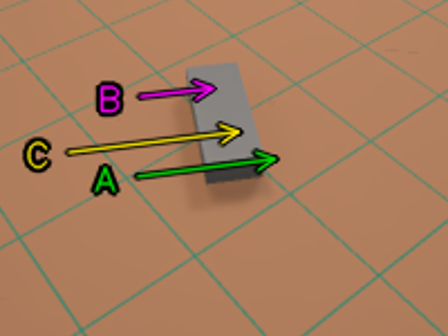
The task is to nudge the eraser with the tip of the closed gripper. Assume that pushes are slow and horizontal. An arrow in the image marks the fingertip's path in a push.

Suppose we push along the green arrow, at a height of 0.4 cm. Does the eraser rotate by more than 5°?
Yes.
